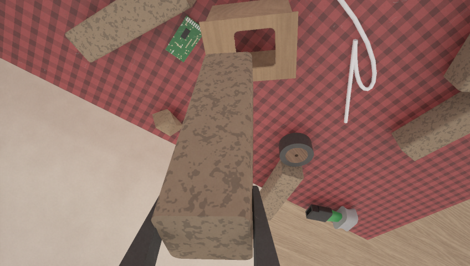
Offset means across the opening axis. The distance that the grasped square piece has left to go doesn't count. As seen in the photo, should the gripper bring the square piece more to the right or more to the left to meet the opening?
It should bring it more to the right.

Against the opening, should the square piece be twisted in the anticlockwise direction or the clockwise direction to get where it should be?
anticlockwise

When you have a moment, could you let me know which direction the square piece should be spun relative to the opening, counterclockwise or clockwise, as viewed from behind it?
Counterclockwise

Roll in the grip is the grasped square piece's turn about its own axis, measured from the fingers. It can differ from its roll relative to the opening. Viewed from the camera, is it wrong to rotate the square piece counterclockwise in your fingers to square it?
Yes

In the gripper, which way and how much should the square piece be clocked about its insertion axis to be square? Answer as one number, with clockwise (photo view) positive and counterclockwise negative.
5°

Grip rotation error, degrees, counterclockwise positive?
+5°
